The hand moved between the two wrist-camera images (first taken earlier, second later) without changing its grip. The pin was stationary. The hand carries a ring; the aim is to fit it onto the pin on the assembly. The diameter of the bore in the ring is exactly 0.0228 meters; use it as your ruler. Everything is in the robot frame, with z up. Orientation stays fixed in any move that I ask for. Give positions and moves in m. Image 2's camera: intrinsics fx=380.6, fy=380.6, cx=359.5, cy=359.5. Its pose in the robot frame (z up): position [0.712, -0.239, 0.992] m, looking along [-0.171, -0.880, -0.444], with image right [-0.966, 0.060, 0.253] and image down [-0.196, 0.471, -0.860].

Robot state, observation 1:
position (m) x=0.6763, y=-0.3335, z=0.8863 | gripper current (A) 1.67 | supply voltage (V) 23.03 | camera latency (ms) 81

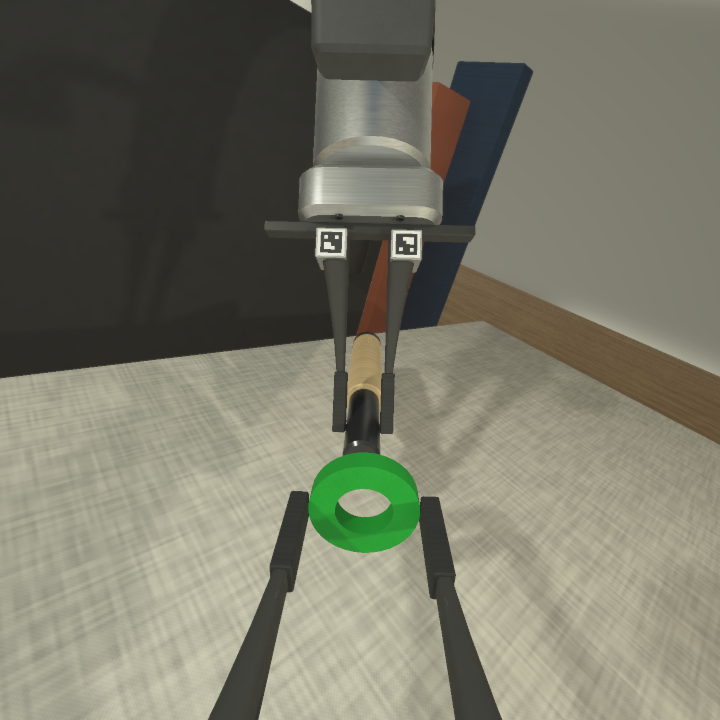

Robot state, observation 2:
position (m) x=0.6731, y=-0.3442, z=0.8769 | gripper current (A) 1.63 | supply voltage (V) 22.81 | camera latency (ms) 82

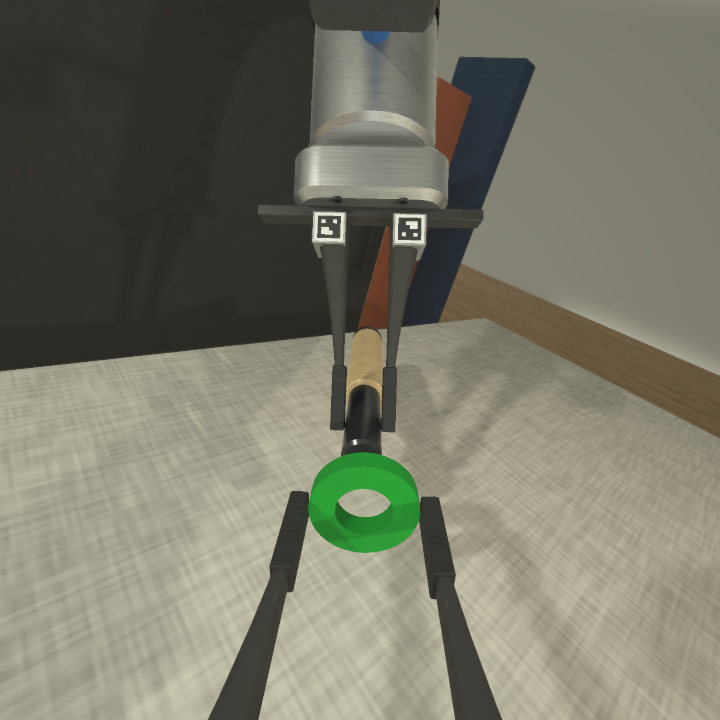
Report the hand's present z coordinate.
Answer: 0.8769
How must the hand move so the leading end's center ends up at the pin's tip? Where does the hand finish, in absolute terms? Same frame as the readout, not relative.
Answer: x=0.6721, y=-0.3695, z=0.8741
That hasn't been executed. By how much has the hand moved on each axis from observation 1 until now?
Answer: x=-0.0032, y=-0.0107, z=-0.0094
